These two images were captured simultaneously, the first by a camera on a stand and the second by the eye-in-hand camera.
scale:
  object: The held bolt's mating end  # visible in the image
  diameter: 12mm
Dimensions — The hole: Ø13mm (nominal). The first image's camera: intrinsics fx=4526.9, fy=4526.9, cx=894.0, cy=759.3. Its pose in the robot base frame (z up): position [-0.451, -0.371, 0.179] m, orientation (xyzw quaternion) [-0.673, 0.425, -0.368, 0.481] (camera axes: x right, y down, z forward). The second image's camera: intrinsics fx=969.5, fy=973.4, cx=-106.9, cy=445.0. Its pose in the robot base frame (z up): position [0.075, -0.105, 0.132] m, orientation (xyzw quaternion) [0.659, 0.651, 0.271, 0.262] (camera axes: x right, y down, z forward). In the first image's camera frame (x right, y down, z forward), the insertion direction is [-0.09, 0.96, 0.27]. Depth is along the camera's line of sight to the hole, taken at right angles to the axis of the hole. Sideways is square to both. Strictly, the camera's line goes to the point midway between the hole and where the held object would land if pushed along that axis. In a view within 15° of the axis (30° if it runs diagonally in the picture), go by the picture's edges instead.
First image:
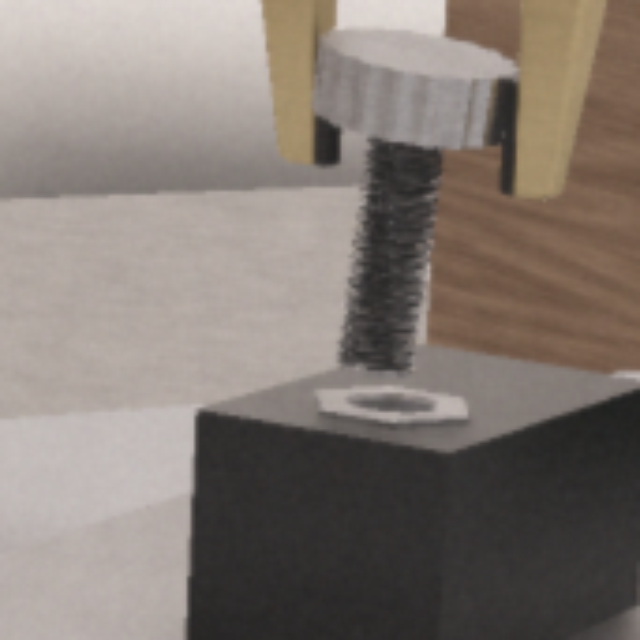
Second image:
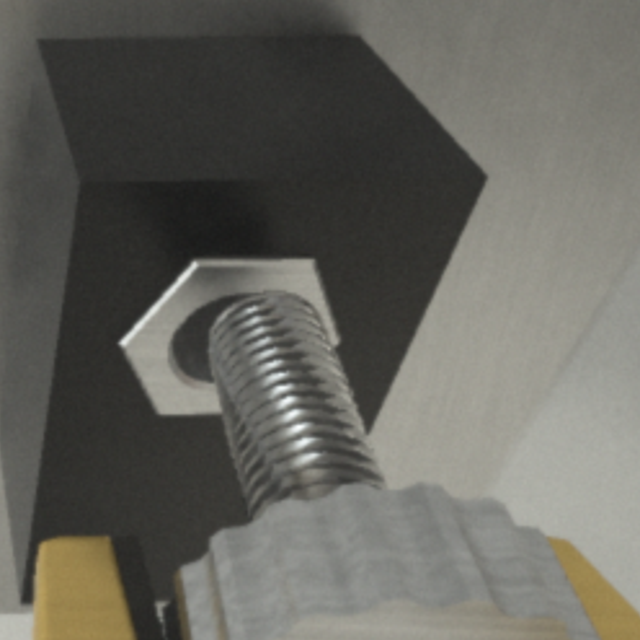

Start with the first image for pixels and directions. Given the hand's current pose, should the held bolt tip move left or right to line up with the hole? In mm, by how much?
right, 3 mm

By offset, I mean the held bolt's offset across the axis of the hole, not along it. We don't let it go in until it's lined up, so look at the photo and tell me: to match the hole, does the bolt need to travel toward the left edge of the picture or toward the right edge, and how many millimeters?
Toward the right edge, 3 mm

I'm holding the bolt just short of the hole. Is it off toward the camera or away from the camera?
It's off toward the camera.

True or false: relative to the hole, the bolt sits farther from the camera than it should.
False

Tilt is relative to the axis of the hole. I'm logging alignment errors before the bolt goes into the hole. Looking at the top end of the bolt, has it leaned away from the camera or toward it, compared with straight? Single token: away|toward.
toward

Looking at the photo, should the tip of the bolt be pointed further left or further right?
It should be pointed further right.
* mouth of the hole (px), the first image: (393, 402)
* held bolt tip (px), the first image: (374, 366)
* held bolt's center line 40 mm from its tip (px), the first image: (412, 104)
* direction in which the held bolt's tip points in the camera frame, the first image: [-0.18, 0.92, 0.34]
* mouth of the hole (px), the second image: (231, 344)
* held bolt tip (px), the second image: (263, 335)
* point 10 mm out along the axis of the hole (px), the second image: (255, 402)
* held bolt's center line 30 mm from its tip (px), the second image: (328, 544)
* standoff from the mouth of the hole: 6 mm
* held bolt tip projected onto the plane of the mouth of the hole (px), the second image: (247, 300)
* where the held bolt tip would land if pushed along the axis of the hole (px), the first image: (371, 408)

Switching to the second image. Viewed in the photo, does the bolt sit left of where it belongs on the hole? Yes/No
No

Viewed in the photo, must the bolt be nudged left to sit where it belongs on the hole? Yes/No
Yes
